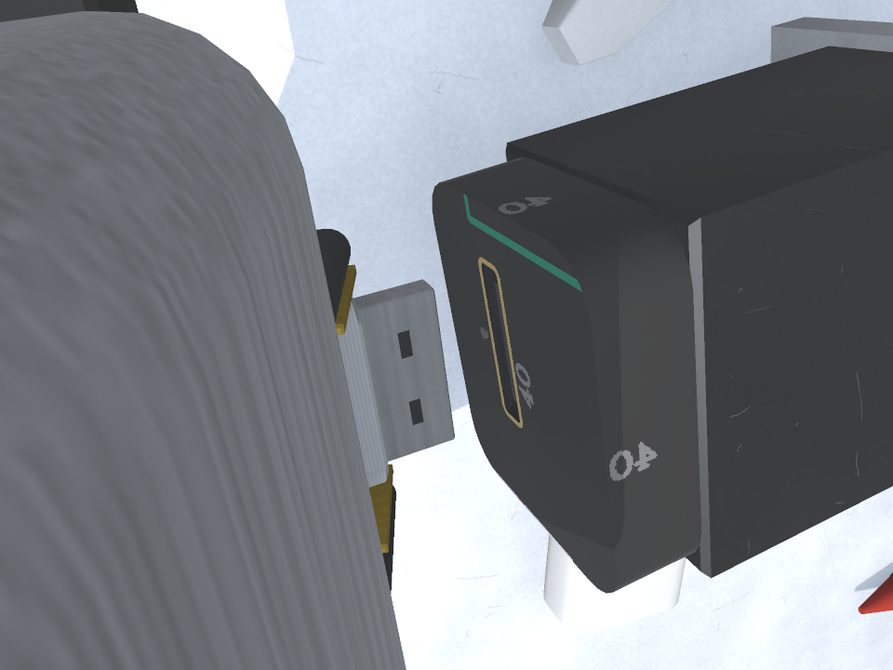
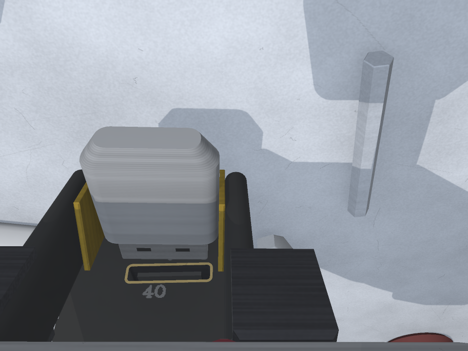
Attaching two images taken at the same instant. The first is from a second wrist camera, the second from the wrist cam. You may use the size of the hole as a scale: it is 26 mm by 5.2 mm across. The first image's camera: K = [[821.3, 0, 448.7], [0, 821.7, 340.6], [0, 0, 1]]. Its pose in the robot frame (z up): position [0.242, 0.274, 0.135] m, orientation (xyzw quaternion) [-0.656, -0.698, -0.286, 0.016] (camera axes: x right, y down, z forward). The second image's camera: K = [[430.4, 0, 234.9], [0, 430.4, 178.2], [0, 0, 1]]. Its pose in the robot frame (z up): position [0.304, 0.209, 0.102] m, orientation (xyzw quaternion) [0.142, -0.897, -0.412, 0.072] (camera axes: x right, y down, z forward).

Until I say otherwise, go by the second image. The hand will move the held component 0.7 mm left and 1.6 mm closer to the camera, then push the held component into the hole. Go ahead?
No. Tilt the held component's tail end 3 degrees left, pivoting on its tip. Then make that move, and slide it straight in.
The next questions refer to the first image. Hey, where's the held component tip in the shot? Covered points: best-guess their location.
(440, 361)
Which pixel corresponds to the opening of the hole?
(501, 345)
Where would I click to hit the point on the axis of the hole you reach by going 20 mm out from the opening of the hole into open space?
(376, 392)
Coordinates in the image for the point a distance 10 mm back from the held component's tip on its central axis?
(376, 381)
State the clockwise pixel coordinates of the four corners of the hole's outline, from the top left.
(480, 260), (496, 271), (520, 425), (505, 409)
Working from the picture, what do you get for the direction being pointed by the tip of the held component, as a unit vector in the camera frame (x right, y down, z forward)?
[0.92, -0.28, 0.29]
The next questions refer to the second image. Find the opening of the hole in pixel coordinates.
(169, 272)
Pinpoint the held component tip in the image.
(165, 252)
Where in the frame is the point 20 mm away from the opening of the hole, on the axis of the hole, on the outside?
(159, 238)
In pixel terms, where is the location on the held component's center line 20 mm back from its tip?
(159, 213)
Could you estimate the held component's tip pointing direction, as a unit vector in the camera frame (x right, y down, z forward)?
[-0.04, 0.66, 0.75]
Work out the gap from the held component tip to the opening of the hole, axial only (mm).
9.3
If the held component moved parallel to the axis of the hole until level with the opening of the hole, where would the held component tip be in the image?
(169, 268)
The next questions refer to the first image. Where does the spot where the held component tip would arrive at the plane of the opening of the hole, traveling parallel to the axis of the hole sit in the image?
(496, 340)
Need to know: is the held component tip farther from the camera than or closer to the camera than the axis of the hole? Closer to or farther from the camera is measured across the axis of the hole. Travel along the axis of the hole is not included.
Farther
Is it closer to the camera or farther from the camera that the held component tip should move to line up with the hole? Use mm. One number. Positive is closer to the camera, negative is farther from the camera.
1.4
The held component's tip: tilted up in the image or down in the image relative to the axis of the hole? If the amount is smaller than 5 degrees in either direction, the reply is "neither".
neither
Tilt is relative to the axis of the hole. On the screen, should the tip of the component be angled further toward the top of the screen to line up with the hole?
Yes
